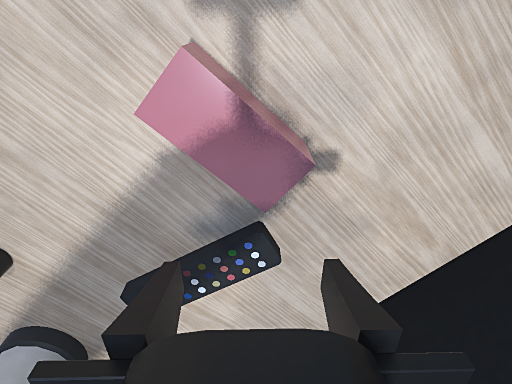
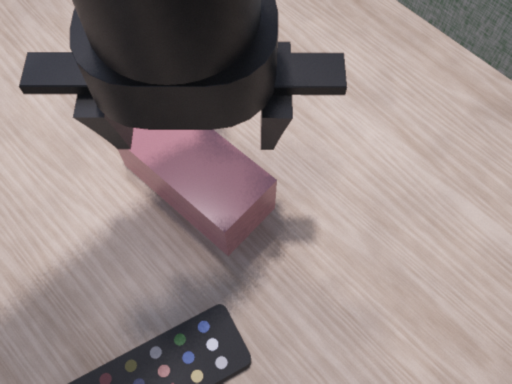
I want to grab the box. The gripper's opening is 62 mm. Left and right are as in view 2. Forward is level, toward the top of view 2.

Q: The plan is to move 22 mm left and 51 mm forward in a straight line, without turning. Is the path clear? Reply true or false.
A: true
